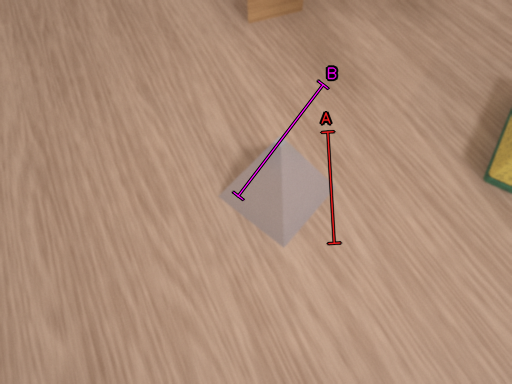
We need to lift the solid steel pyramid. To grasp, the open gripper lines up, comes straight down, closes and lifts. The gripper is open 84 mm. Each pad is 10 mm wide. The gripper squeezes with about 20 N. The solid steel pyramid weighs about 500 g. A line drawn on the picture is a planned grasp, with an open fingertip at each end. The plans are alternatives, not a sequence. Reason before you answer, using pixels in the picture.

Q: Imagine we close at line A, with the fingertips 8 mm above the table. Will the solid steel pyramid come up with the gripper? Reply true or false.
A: Open fingertips: (334, 243) and (327, 132)
Way in: clear.
The fingers overlap it by 6 mm from their tips.
They meet a corner or a slope.
That's too steep for friction to hold.
Answer: false

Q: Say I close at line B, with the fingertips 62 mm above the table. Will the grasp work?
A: Open fingertips: (238, 195) and (323, 84)
Way in: clear.
Between the pads: nothing. They close 7 mm short of it.
Answer: No.
